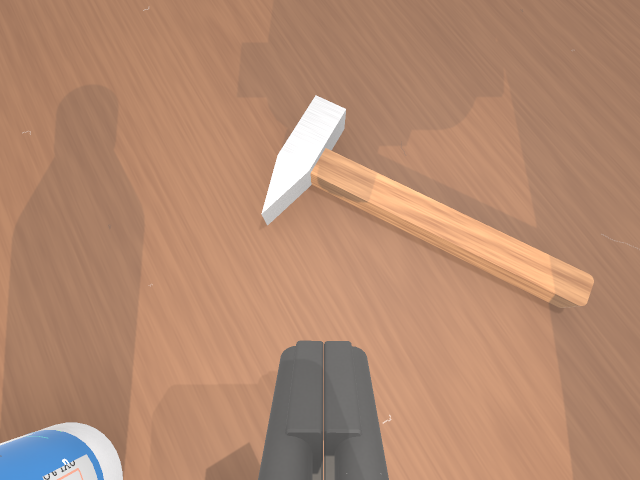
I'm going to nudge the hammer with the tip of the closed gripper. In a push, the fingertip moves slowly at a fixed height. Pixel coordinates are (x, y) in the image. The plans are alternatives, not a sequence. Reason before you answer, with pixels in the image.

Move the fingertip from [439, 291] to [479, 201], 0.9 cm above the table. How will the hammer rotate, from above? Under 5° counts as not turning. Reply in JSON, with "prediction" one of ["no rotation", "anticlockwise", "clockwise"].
Center of mass: [320, 161]
Looking along the push, its line passes 9.7 cm right of the center of mass.
Pushing on the right turns it counterclockwise.
Answer: {"prediction": "anticlockwise"}

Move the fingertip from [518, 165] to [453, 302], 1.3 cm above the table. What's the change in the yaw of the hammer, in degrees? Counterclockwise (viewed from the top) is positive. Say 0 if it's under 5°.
Center of mass: [320, 161]
Looking along the push, its line passes 10.7 cm left of the center of mass.
Pushing on the left turns it clockwise.
Answer: -30

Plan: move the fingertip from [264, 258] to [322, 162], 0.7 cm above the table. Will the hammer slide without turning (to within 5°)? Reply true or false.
Center of mass: [320, 161]
The line of the push goes through the center of mass.
That leaves almost no lever to turn it.
Answer: true

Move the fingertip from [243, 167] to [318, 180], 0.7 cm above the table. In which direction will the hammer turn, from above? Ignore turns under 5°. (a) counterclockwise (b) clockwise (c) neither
Center of mass: [320, 161]
Looking along the push, its line passes 1.1 cm right of the center of mass.
Pushing on the right turns it counterclockwise.
Answer: a

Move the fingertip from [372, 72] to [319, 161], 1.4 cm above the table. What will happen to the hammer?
Center of mass: [320, 161]
The line of the push goes through the center of mass.
That leaves almost no lever to turn it.
Answer: It slides along with almost no turn.
